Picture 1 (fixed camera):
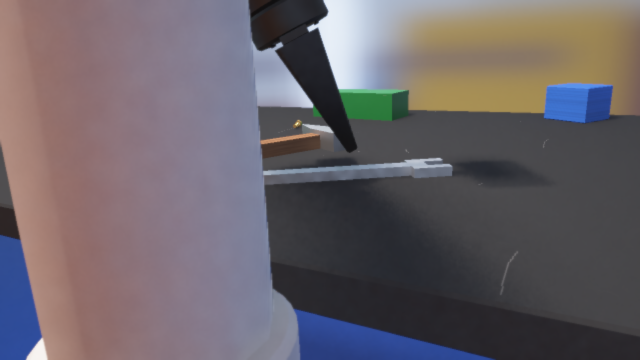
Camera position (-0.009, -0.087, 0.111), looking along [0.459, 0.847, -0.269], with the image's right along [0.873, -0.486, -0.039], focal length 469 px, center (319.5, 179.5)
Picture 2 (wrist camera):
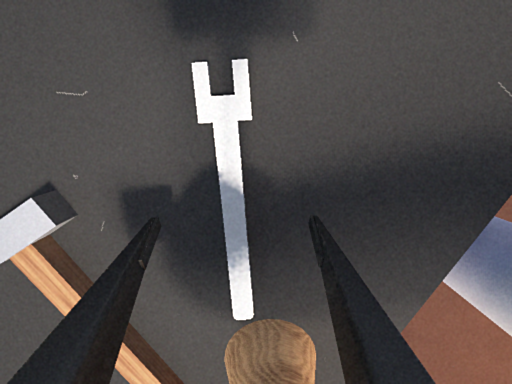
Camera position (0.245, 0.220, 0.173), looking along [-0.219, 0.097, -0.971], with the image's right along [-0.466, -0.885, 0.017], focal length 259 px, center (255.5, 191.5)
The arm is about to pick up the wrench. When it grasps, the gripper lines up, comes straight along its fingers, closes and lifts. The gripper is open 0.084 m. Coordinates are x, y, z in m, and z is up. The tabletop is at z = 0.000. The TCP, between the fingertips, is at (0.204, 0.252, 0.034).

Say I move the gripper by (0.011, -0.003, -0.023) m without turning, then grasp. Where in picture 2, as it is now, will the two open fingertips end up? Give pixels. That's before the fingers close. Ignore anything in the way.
(166, 191) and (298, 190)

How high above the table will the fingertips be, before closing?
0.011 m

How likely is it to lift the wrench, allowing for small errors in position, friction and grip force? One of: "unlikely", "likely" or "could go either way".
could go either way

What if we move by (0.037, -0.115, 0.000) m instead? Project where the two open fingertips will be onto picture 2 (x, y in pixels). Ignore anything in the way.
(319, 54) and (488, 53)

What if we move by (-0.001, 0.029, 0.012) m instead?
(106, 255) and (264, 253)
